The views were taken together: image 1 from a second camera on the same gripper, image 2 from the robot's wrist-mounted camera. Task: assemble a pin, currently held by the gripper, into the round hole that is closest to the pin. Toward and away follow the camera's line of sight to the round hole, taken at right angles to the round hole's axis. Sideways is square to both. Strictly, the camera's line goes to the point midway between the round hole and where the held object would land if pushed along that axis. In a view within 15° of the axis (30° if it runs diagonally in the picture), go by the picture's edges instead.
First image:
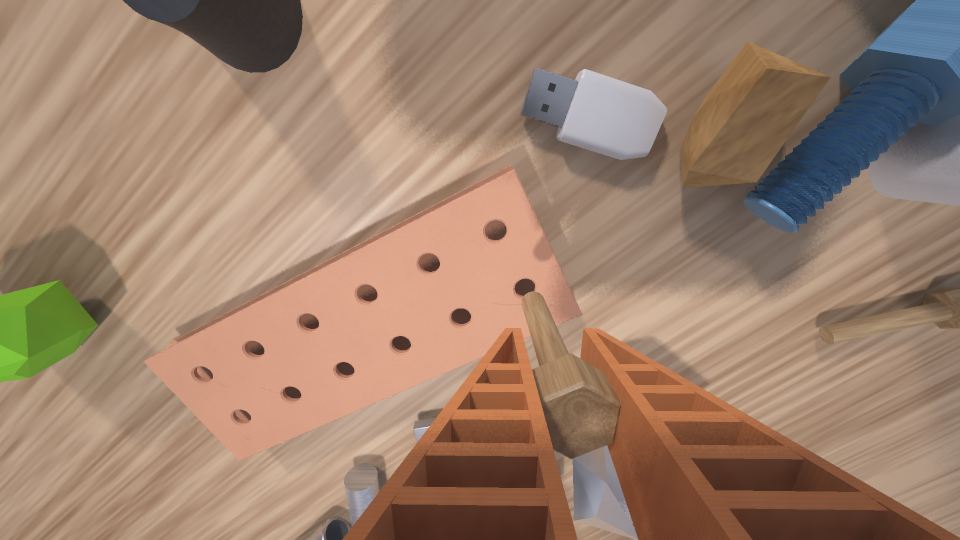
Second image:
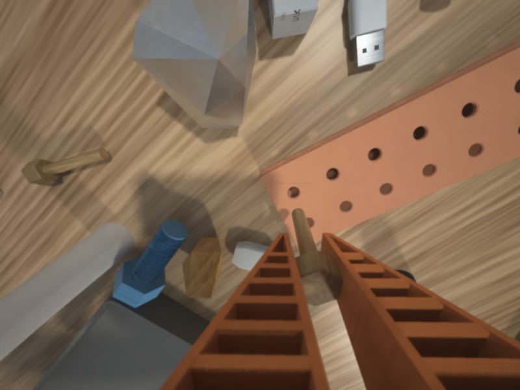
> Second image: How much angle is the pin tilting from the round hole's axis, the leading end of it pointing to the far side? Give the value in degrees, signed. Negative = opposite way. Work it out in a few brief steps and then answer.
If it were straight, the pin would be seen about 26° from end-on
It's seen about 28° from end-on
Its tail end leans 28 - 26 = 2° to the far side, so its leading end points to the near side
Final answer: -2
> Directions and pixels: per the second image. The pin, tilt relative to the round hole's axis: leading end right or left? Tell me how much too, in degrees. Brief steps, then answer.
Leading end at (298, 213)
30 mm back along its center line: (309, 256)
If it were straight, that would be at (311, 253)
The difference has a component of 3.0 px left
At about 3.15 px/mm, that's 3.0 / 3.15 = 1.0 mm
Its tail end leans asin(1.0 / 30) = 2° that way, so its leading end points right
Final answer: 2 degrees right
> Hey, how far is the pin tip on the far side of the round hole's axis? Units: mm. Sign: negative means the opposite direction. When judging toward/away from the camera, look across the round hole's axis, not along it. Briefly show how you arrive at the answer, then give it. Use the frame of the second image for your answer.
The second image: leading end at (298, 213), round hole at (293, 192)
The first image: leading end at (532, 302), round hole at (525, 289)
Let g be the gap along the axis, d the offset away from the second image's camera, and s the offset to the right in the second image
s ≈ -1.3 mm
In the second image it looks 9.7 mm out along the axis: 0.35 g + 0.94 d + 0.02 s = 9.7
In the first image it looks 3.7 mm out along the axis: 0.42 g - 0.9 d + 0.08 s = 3.7
Solving: g = 17.4 mm, d = 3.9 mm
Final answer: 3.9
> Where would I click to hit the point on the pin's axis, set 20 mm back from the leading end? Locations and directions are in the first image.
(547, 342)
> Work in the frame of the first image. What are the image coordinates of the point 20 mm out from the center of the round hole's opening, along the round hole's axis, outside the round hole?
(534, 321)
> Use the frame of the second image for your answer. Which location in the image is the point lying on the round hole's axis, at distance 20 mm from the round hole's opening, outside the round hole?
(299, 207)
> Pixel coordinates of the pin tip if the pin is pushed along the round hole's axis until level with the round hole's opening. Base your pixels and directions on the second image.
(293, 200)
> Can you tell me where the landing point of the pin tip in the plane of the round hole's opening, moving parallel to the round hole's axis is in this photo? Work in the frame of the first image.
(525, 276)
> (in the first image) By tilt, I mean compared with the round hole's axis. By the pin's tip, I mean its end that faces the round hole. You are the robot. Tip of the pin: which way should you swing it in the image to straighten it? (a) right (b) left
a
